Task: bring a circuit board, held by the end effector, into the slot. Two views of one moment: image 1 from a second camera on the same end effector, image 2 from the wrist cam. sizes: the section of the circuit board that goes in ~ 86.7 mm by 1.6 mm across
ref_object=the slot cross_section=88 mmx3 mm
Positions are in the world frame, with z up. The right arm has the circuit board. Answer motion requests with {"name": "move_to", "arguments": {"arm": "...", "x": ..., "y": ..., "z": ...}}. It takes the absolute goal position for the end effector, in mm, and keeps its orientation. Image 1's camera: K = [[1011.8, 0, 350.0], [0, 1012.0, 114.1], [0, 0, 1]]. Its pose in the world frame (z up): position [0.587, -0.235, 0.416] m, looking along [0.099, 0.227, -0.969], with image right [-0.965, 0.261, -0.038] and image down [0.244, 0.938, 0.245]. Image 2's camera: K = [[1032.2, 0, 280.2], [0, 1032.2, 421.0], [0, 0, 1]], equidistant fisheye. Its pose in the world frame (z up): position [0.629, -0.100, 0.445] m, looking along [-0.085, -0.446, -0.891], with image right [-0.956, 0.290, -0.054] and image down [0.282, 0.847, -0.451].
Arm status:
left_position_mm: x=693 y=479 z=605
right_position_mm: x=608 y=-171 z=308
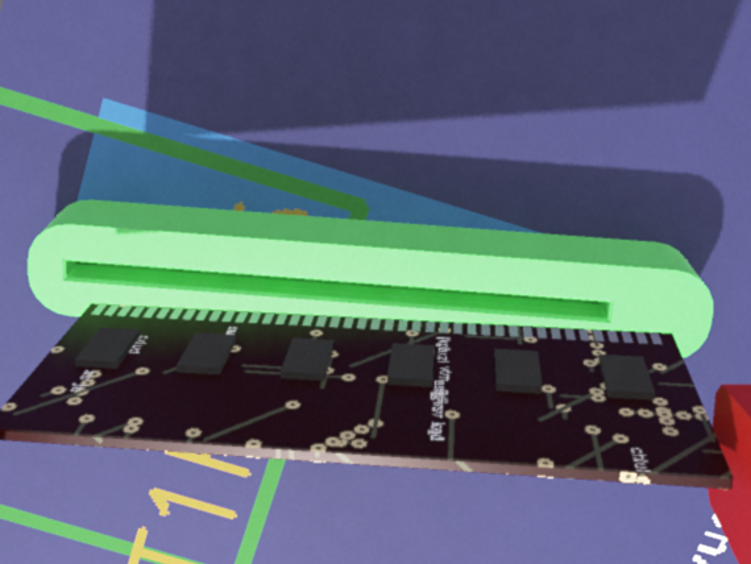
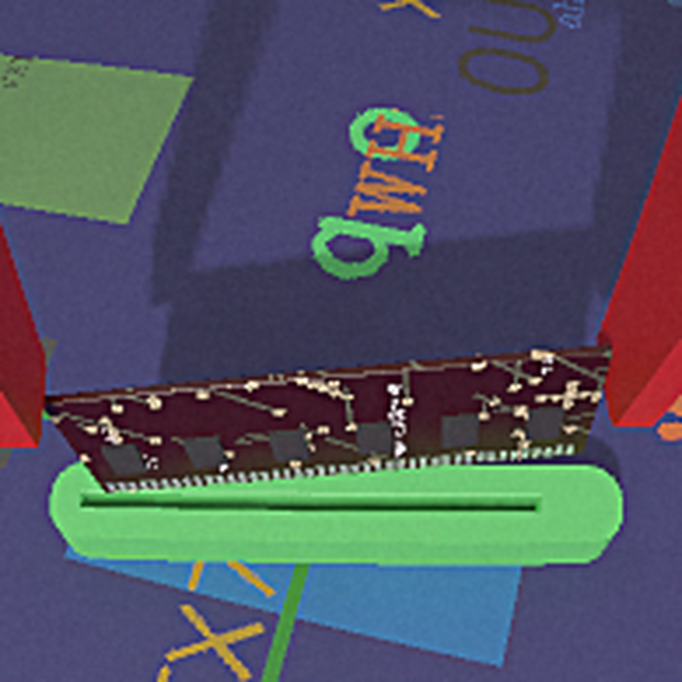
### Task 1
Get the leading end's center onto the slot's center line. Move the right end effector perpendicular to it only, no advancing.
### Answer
{"name": "move_to", "arguments": {"arm": "right", "x": 614, "y": -172, "z": 308}}
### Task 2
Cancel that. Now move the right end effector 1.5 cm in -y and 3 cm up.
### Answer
{"name": "move_to", "arguments": {"arm": "right", "x": 608, "y": -186, "z": 338}}
